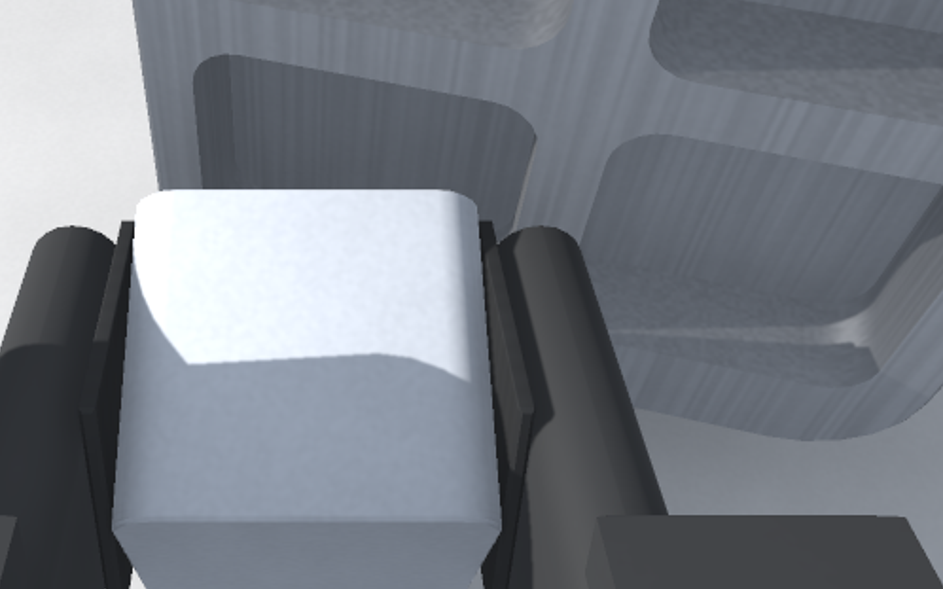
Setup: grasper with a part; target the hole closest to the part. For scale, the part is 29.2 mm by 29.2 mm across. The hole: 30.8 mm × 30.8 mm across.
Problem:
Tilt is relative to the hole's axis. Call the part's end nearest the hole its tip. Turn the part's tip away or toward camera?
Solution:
away
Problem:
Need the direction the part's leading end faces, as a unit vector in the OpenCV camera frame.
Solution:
[0.00, -0.89, 0.46]
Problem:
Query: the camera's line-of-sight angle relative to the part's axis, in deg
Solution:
62.9
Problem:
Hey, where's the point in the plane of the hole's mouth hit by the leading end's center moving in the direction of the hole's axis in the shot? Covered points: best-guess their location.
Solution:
(324, 211)
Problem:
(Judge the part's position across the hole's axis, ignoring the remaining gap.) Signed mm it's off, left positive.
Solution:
2 mm
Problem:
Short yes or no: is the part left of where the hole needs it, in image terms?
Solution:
Yes
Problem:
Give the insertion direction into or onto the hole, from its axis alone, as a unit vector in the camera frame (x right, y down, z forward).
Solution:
[0.24, -0.78, 0.58]
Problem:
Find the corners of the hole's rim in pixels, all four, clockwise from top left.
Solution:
(189, 45), (545, 111), (493, 319), (209, 259)
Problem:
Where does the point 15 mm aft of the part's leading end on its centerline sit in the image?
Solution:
(306, 419)
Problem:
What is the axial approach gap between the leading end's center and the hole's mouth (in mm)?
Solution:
7
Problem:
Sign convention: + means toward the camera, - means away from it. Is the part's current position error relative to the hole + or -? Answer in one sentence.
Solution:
The error is -.
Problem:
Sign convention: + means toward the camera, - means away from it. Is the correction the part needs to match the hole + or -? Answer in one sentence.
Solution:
The correction is +.
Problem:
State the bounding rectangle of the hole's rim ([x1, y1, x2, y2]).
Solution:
[189, 45, 545, 319]
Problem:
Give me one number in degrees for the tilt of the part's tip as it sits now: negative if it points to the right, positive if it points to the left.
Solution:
+15.2°
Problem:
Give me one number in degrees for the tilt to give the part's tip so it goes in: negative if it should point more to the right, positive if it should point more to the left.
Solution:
-15.2°
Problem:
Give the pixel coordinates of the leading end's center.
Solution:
(306, 267)
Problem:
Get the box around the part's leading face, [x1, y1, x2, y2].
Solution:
[130, 187, 483, 330]
